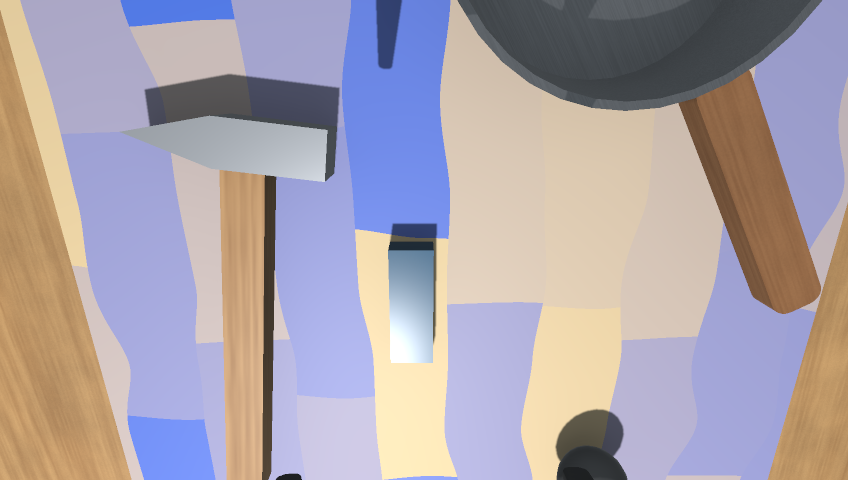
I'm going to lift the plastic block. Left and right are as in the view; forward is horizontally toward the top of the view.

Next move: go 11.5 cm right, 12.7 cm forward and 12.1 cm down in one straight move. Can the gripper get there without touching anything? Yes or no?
No
